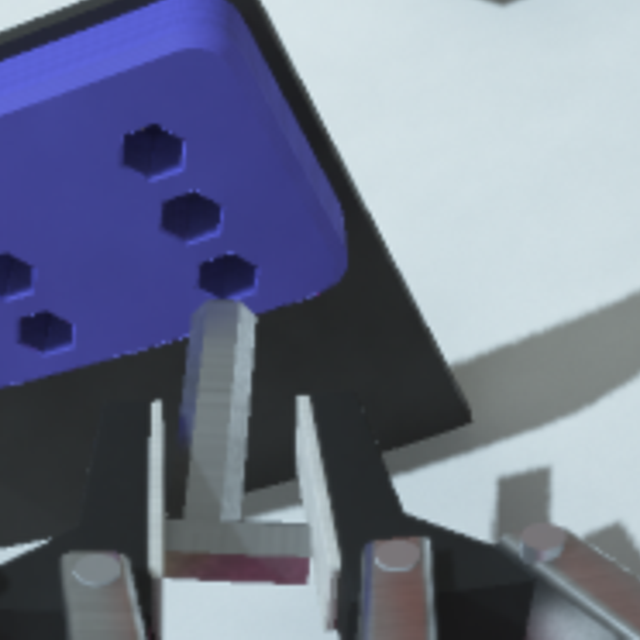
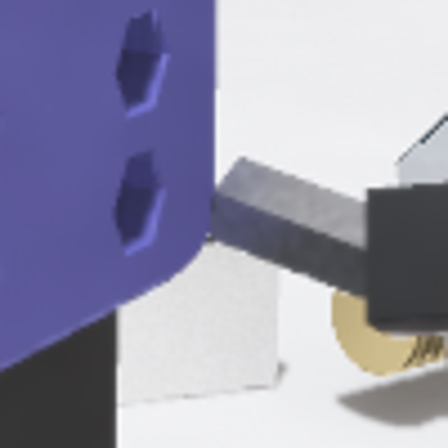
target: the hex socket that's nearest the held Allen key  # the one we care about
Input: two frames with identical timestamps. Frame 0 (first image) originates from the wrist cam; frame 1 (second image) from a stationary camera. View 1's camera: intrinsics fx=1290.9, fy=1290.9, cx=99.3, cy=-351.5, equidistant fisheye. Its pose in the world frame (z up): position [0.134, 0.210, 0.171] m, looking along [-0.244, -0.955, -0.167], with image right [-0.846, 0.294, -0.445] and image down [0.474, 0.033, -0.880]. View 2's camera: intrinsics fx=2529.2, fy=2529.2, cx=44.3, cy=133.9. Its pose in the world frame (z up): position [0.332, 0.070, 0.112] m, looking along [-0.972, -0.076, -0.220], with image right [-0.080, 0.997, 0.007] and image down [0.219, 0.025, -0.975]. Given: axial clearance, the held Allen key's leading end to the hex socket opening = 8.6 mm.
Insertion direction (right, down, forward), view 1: [0.09, -0.23, 0.97]
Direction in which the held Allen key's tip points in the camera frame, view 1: [0.14, -0.43, 0.89]
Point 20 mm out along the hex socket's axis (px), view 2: (356, 232)
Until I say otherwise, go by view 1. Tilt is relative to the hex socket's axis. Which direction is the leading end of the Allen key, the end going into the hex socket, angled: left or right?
right
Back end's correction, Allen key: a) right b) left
a
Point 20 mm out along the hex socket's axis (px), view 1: (226, 377)
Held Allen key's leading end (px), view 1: (224, 313)
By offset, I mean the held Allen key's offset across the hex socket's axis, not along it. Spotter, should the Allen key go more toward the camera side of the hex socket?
No
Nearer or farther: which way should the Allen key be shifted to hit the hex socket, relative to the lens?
Farther
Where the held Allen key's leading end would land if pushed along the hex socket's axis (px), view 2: (140, 187)
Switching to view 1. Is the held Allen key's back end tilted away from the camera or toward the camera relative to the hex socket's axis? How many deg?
Away, 12°
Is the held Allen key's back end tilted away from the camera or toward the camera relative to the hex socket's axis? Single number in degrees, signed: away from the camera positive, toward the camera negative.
+12
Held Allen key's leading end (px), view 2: (231, 200)
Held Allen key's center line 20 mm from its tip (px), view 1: (212, 438)
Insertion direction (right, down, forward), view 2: [-0.87, -0.11, 0.48]
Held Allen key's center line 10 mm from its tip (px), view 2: (331, 238)
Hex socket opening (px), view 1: (227, 278)
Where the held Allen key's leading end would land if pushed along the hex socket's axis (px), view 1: (224, 272)
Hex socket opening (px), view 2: (140, 201)
